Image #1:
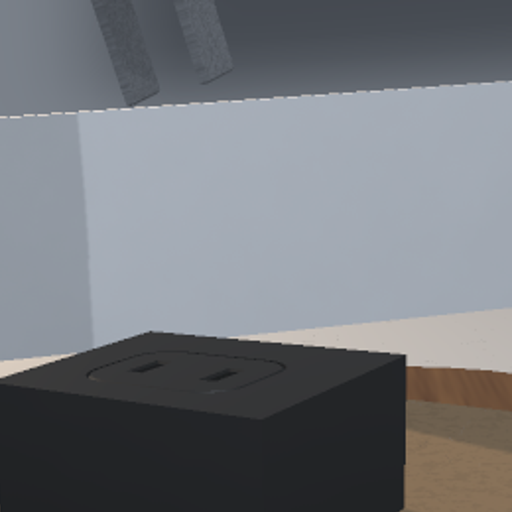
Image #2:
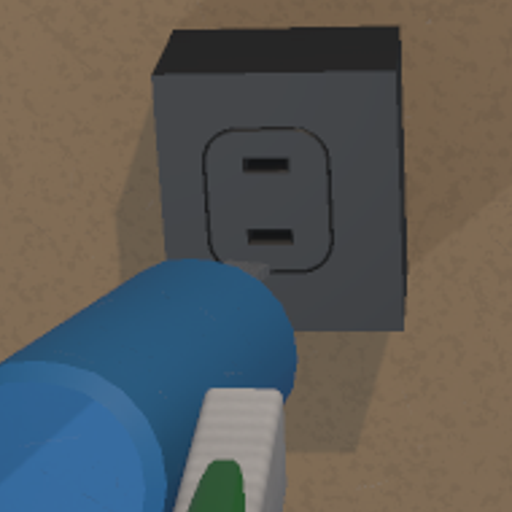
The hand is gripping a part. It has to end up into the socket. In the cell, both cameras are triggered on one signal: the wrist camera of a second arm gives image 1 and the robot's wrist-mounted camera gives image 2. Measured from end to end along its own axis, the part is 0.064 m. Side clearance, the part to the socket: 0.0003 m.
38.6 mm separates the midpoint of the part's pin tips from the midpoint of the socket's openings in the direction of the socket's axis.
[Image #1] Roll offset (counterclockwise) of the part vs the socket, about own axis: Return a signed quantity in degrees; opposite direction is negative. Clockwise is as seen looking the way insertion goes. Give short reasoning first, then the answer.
Across its leading end, its midline runs from (140, 101) to (222, 76)
Matched to the socket, that would run from (139, 101) to (222, 76)
So it's rolled about 1° clockwise
=> -1

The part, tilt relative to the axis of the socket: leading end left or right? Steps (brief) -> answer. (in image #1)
Leading end at (180, 89)
10 mm back along its center line: (156, 15)
If it were straight, that would be at (177, 10)
The difference has a component of 21.1 px left
At about 7.59 px/mm, that's 21.1 / 7.59 = 2.8 mm
Its tail end leans asin(2.8 / 10) = 16° that way, so its leading end points right
=> Right

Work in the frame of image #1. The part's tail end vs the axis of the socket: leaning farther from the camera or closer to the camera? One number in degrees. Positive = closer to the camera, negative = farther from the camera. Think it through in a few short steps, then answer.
If it were straight, the part would be seen about 90° from end-on
It's seen about 85° from end-on
Its tail end leans 90 - 85 = 5° closer to the camera, so its leading end points farther from the camera
=> 5
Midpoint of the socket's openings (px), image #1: (185, 370)
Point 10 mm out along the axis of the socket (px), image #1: (182, 301)
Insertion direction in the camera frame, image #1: [0.06, 0.95, 0.30]
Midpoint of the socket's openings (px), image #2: (268, 201)
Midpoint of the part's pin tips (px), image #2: (249, 309)
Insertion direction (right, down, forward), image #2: [0.09, -0.33, 0.94]
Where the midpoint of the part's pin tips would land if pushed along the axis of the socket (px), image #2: (276, 201)
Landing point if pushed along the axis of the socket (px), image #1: (190, 368)

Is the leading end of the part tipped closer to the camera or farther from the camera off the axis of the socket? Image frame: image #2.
Farther
